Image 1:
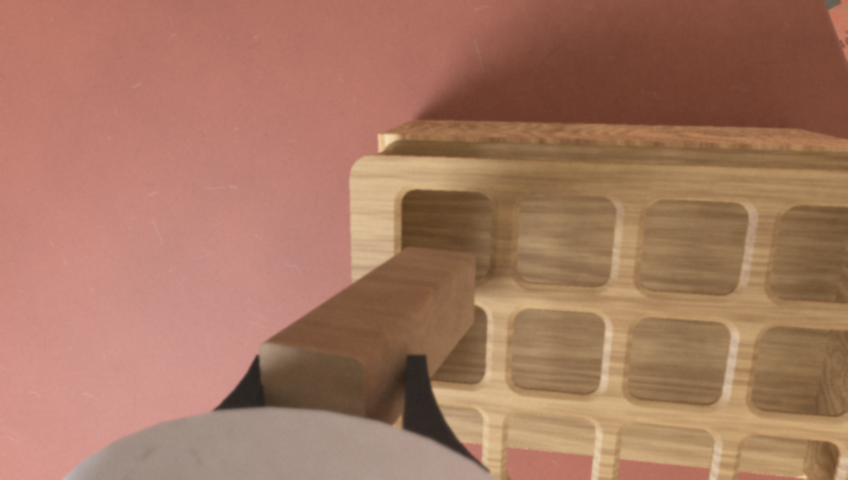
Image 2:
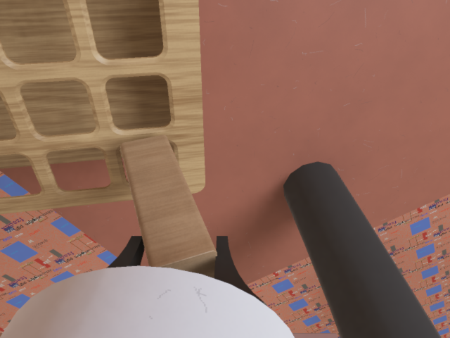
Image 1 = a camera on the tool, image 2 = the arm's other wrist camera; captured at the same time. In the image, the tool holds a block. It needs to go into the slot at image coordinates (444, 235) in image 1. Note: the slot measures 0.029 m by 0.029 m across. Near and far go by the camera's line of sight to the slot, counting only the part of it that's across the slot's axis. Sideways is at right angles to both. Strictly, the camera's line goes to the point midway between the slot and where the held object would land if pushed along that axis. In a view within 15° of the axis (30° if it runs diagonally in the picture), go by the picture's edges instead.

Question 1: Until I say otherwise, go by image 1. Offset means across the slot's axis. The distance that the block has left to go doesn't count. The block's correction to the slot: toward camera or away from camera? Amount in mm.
Toward camera, 12 mm.

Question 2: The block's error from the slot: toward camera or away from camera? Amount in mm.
Away from camera, 12 mm.

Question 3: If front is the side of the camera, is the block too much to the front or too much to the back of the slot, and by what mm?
Too much to the back, 12 mm.

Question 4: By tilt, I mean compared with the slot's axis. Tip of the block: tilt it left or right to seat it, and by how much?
Left by 10°

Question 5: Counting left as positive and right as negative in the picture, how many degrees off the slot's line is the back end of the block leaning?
10°

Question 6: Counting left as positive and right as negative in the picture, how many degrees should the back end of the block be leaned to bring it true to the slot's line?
-10°
